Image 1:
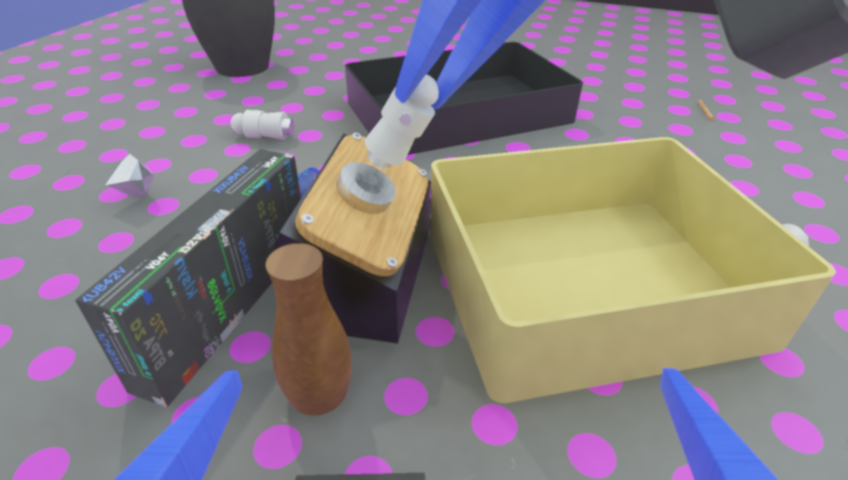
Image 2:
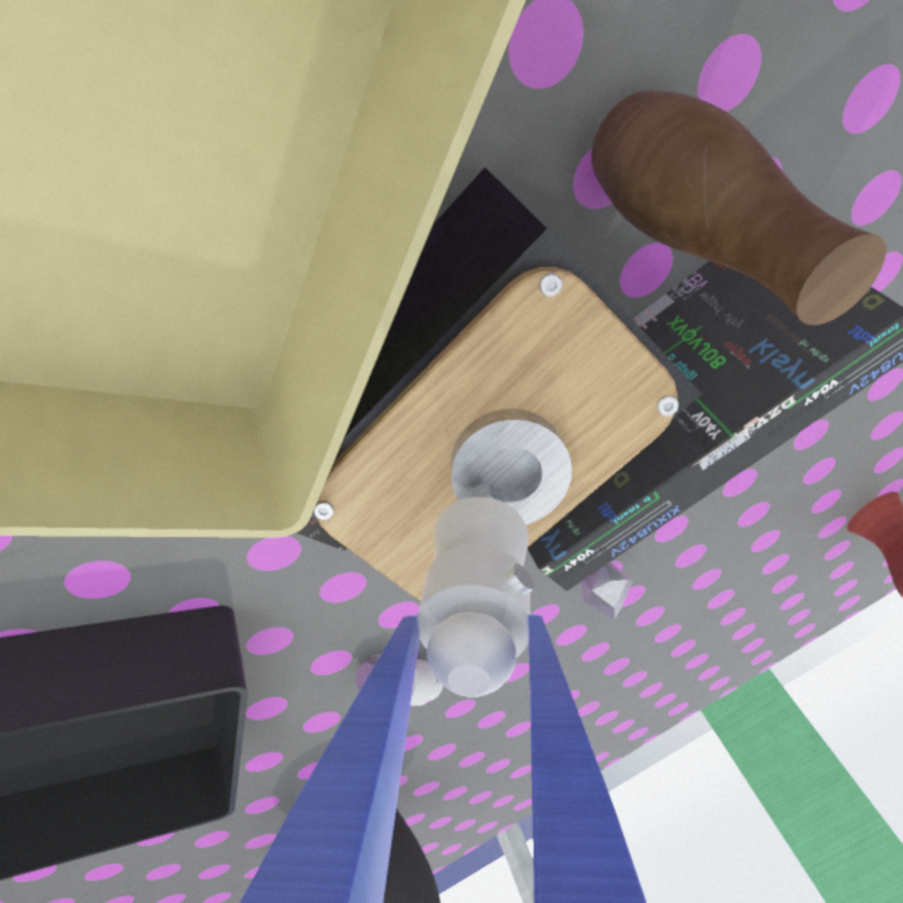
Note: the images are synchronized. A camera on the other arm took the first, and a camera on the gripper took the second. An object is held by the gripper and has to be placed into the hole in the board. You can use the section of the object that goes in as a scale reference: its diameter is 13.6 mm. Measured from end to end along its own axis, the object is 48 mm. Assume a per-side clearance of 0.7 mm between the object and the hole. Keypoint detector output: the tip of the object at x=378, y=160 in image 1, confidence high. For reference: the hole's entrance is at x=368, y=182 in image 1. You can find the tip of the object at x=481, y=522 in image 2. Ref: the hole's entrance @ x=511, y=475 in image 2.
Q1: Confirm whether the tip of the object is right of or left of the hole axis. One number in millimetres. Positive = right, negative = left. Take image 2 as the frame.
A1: -9

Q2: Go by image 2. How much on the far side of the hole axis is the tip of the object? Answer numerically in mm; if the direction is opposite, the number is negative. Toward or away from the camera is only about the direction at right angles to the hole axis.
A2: 7

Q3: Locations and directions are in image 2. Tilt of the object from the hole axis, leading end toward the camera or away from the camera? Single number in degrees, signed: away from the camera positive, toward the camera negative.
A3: -2

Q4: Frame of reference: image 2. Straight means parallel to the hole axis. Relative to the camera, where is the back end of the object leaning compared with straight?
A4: Away from the camera

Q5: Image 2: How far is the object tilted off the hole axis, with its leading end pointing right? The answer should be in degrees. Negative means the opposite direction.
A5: 7

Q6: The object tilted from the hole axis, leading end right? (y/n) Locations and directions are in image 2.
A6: Yes
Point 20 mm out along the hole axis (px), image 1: x=385, y=152
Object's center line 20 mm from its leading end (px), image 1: x=398, y=128
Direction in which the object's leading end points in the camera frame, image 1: [-0.51, 0.69, 0.51]
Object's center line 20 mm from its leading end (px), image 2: x=477, y=576
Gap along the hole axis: 7 mm
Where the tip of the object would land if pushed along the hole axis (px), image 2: x=479, y=507
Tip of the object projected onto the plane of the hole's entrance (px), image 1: x=373, y=170
